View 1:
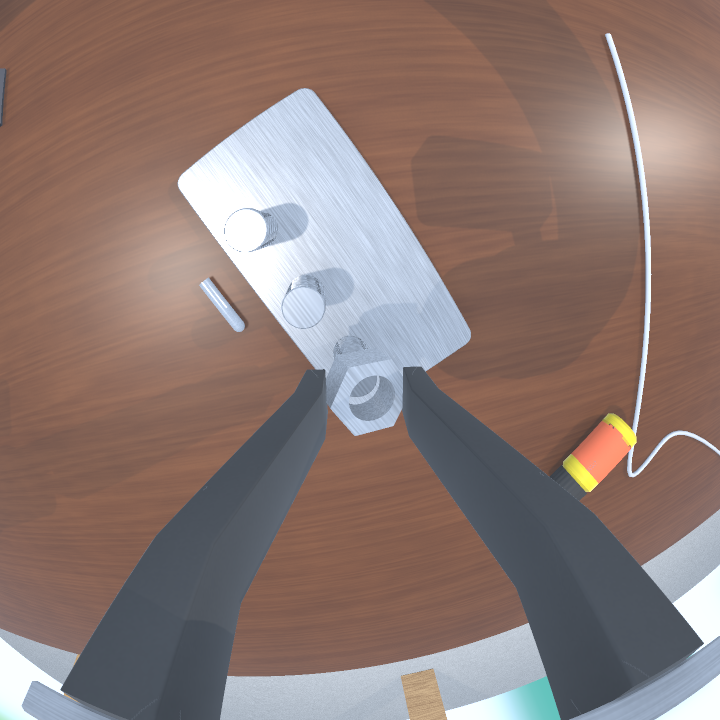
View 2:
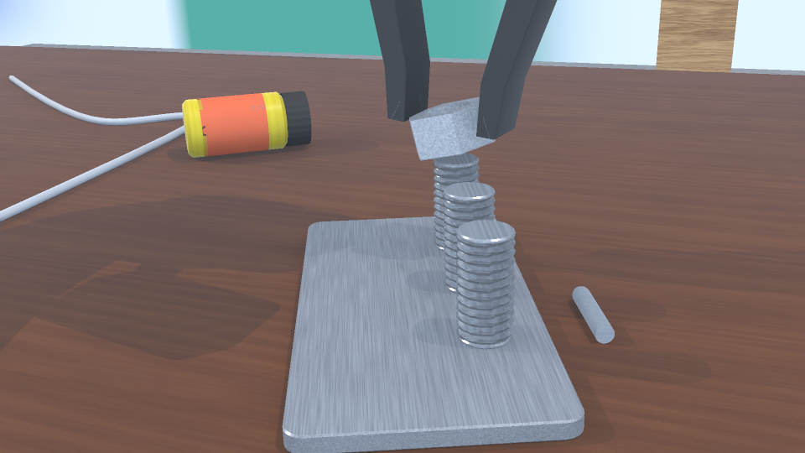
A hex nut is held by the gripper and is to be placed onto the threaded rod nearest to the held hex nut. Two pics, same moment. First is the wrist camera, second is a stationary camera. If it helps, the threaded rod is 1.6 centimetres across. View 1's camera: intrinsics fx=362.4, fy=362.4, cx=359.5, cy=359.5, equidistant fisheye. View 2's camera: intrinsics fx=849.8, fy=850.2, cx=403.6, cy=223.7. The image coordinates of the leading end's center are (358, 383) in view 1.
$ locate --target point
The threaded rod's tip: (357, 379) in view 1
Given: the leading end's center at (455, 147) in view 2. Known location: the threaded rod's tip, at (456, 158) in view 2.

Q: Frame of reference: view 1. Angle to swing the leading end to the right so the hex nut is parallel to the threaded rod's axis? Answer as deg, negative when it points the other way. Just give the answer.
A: +14
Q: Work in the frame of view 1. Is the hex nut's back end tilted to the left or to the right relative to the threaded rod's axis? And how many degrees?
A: Right, 14°
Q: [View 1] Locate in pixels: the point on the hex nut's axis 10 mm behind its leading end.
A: (368, 394)
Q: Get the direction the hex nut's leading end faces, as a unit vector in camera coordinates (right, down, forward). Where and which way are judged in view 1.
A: [-0.35, -0.31, 0.88]
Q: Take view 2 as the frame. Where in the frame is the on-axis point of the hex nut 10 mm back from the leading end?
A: (448, 118)
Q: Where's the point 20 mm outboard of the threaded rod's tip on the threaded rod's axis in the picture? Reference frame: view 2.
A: (455, 99)
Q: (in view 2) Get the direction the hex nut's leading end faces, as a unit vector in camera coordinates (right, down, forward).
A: [0.25, 0.94, 0.24]
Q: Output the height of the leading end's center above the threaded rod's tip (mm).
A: 3.6 mm
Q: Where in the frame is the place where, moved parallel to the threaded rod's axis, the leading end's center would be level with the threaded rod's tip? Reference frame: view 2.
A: (455, 158)
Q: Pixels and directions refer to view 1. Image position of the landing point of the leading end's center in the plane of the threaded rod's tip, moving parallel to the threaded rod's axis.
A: (357, 379)
